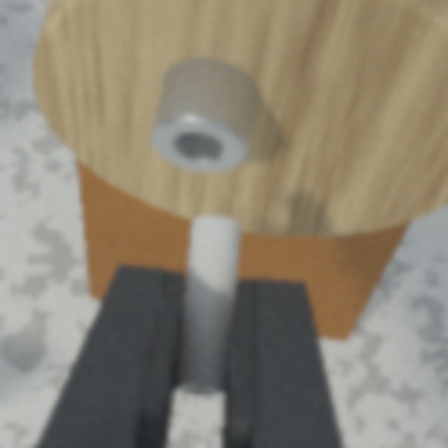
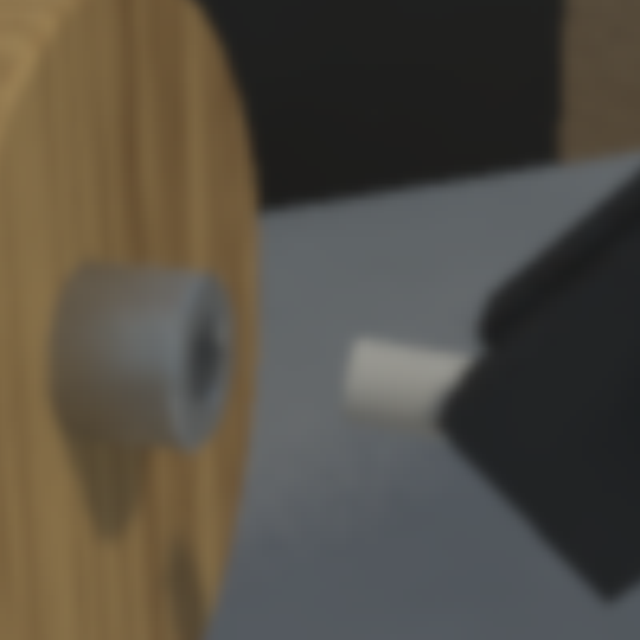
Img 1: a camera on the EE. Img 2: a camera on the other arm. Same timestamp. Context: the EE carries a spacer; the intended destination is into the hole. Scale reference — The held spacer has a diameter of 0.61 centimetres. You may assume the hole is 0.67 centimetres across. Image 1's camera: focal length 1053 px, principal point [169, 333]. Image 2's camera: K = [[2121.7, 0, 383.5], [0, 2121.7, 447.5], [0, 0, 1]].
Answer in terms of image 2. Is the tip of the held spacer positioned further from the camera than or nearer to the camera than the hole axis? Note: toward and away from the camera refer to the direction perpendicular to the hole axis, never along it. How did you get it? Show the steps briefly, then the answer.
Image 2: leading end at [353, 381], hole at [206, 362]
Image 1: leading end at [217, 225], hole at [198, 147]
Let g be the gap along the axis, d the offset away from image 2's camera, and s the offset downward in image 2
s ≈ 0.3 mm
In image 2 it looks 10.5 mm out along the axis: 0.95 g + 0.32 d = 10.5
In image 1 it looks 4.1 mm across the axis (right is positive): 0.93 d - 0.37 s = 4.1
Solving: g = 9.5 mm, d = 4.5 mm
Answer: further
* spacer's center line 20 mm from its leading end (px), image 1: [201, 376]
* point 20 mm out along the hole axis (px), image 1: [172, 286]
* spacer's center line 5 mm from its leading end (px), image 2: [421, 392]
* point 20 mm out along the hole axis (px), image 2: [483, 390]
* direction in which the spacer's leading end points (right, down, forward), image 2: [-0.98, -0.17, 0.14]
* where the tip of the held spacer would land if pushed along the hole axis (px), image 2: [226, 368]
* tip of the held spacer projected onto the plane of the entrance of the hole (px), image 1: [228, 161]
